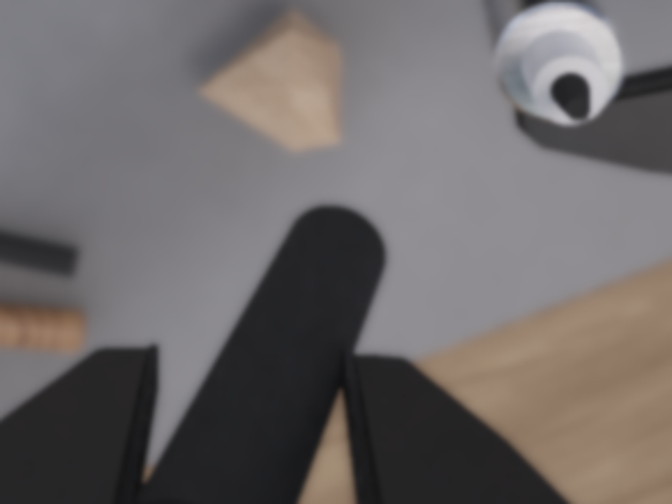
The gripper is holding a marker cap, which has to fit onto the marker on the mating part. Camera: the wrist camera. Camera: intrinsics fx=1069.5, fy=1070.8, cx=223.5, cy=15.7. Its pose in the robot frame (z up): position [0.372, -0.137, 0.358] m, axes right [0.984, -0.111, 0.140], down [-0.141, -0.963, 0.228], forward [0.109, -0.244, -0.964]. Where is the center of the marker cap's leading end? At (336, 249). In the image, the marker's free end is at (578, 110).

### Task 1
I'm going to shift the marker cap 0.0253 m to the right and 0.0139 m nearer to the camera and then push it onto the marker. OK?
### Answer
No. Tilt the marker cap's back end 9° to the right, pivoting on its leading end. Then make that move, and push it straight on.
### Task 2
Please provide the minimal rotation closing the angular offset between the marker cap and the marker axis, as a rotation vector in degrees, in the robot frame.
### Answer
[-1, 9, 0]
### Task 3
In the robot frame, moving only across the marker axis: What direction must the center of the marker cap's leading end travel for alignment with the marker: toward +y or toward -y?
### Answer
+y
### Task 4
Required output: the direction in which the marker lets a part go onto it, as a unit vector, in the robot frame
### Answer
[0.31, 0.00, -0.95]
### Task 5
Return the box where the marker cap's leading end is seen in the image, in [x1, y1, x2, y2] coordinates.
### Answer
[287, 203, 387, 295]
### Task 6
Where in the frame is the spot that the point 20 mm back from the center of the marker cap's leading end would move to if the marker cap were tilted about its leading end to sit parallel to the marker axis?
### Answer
(320, 355)
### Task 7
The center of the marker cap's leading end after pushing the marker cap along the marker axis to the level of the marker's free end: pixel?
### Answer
(337, 244)
